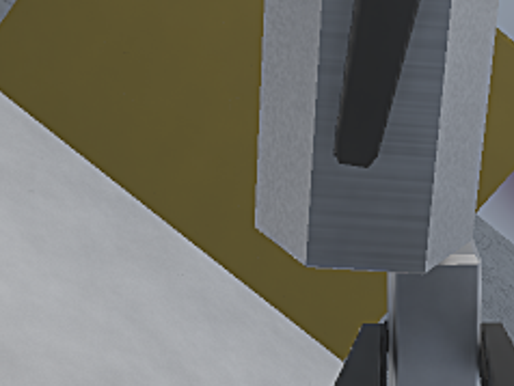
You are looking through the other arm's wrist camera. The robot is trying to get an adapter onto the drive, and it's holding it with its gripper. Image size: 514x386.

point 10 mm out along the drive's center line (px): (432, 176)
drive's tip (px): (432, 241)
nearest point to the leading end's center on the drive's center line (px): (432, 211)
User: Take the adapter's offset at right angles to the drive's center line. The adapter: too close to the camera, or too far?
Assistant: Too close
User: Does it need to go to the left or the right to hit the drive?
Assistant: right
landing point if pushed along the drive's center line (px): (364, 267)
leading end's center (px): (363, 235)
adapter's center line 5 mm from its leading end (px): (366, 200)
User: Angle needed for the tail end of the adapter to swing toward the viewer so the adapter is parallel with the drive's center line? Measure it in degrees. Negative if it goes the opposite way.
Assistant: 1
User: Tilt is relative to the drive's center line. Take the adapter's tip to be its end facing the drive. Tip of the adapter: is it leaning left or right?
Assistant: Left.
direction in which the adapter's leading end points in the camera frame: [-0.08, 0.95, 0.30]
